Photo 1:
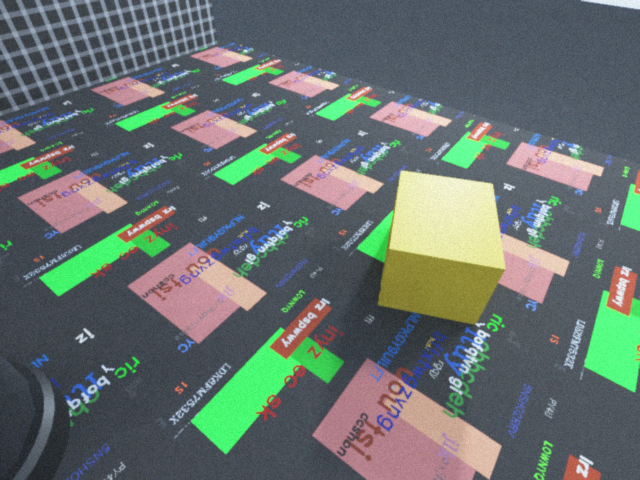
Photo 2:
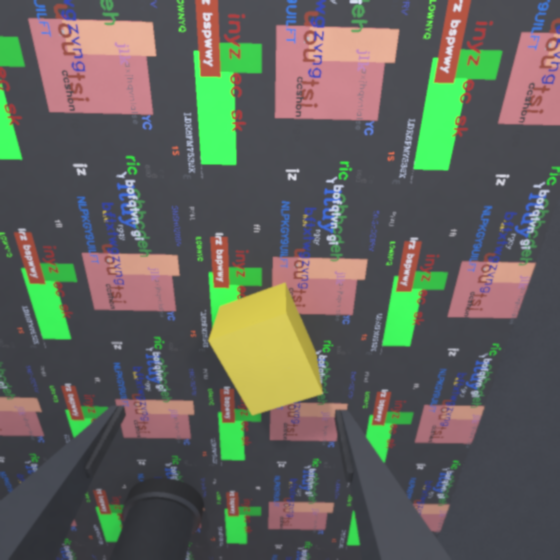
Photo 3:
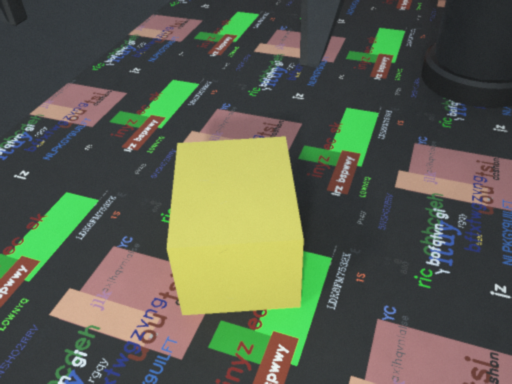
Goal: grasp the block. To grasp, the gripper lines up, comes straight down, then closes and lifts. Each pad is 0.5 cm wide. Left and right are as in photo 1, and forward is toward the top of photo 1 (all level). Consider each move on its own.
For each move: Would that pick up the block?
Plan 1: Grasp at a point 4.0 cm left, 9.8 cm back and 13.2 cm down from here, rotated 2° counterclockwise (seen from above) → No.
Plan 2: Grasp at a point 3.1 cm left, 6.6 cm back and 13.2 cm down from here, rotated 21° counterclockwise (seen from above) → Yes.
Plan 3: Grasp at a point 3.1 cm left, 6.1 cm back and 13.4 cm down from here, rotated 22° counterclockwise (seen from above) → Yes.
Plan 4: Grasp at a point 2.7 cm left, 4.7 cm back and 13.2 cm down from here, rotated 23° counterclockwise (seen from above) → Yes.
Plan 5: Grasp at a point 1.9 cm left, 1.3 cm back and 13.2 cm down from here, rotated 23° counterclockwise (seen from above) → No.
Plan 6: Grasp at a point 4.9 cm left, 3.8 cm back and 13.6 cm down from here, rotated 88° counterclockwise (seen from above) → No.
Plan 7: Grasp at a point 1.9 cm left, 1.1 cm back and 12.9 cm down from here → No.
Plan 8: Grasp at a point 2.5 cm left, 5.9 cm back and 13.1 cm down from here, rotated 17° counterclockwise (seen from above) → Yes.
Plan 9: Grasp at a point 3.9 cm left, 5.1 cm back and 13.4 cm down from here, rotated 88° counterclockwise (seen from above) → No.
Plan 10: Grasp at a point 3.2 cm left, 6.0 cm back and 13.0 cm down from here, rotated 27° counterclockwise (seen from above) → Yes.
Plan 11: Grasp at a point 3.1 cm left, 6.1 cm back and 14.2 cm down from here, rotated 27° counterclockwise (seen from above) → Yes.
